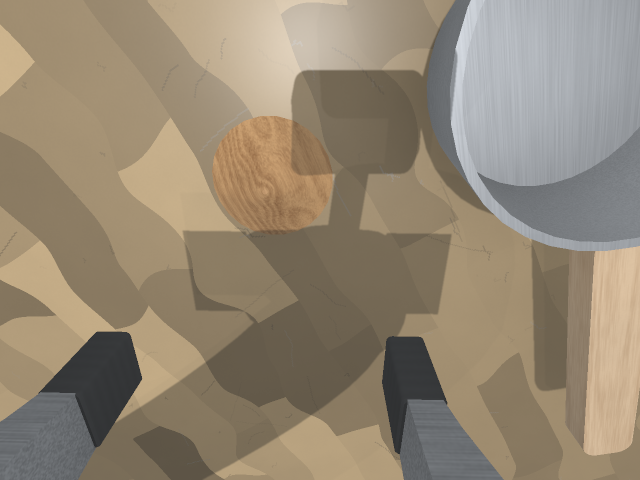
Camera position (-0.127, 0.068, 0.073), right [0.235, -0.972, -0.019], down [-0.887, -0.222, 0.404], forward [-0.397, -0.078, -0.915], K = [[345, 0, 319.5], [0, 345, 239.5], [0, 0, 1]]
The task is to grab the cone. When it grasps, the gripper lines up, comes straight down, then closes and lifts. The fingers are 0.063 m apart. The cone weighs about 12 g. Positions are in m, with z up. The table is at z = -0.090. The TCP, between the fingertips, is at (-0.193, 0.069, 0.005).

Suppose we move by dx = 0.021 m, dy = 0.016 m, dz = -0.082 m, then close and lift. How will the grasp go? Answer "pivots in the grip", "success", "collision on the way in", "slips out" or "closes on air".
slips out
